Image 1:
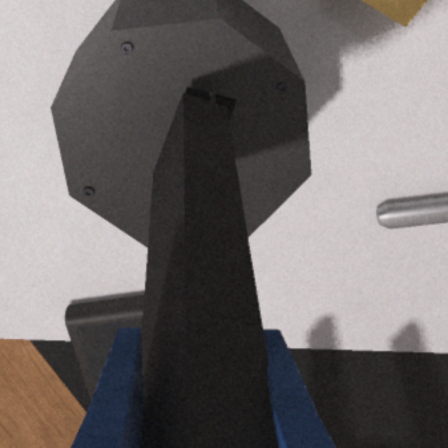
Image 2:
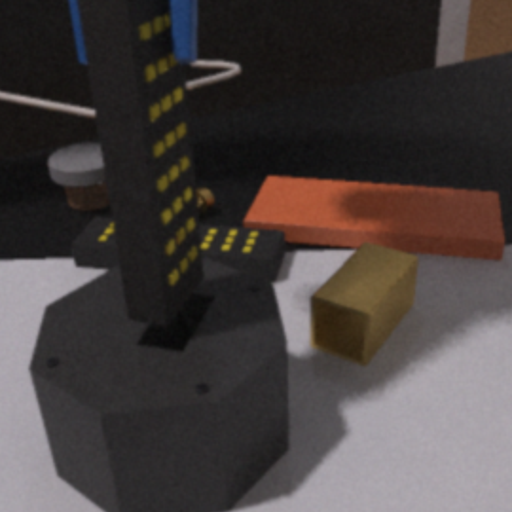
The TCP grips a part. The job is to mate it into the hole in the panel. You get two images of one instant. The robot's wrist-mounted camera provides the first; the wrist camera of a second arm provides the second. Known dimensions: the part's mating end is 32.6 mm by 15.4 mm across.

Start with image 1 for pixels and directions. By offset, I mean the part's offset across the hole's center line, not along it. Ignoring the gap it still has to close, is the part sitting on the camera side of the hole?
Yes
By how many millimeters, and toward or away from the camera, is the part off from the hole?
3.1 mm toward the camera.
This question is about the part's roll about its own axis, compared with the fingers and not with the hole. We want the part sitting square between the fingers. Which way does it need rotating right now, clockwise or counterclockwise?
It needs rotating counterclockwise, by 20.7°.
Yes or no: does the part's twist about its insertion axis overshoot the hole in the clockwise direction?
Yes
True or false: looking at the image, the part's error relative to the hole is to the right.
False
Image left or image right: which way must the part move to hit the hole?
Image right
